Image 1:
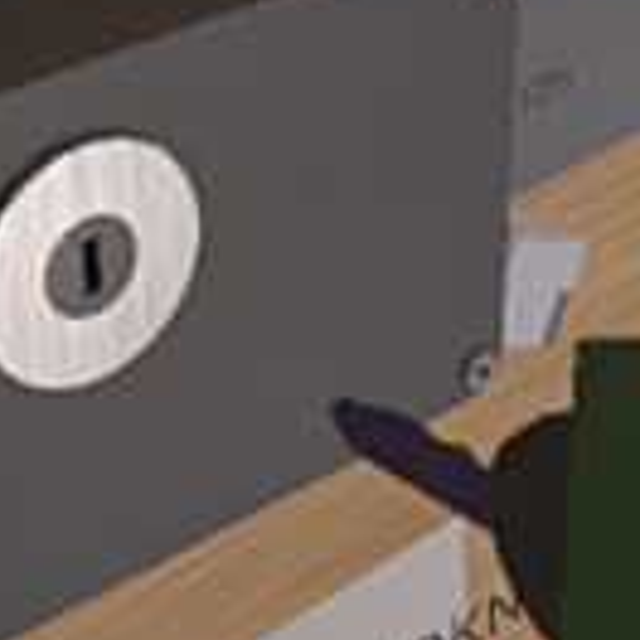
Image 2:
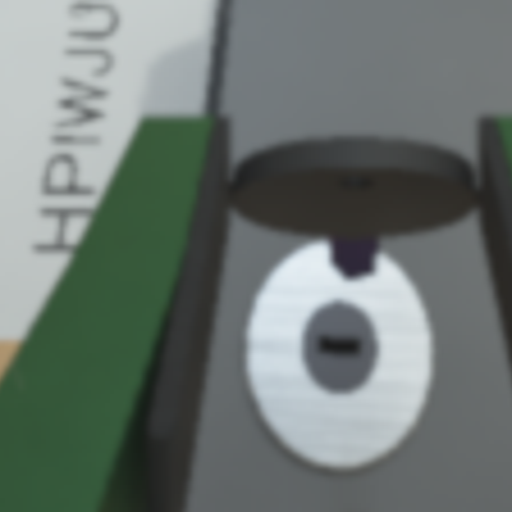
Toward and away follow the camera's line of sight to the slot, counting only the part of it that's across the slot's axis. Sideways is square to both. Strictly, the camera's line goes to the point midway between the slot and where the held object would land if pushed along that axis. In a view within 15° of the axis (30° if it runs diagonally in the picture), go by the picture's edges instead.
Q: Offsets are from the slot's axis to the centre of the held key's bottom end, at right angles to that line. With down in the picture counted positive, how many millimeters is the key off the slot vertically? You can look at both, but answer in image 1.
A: -2.6 mm

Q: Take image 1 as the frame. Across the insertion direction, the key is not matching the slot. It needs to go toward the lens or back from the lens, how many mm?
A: Back from the lens, 1.5 mm.

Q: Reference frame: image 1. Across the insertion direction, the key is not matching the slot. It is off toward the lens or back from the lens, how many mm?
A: Toward the lens, 1.5 mm.

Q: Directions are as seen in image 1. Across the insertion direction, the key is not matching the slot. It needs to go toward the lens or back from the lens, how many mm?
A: Back from the lens, 1.5 mm.

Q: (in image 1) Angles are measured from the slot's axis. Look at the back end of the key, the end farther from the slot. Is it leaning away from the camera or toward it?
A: Toward it

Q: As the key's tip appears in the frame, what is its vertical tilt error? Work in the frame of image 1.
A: Tip tilted down

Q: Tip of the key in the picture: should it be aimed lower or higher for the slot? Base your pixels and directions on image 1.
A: higher
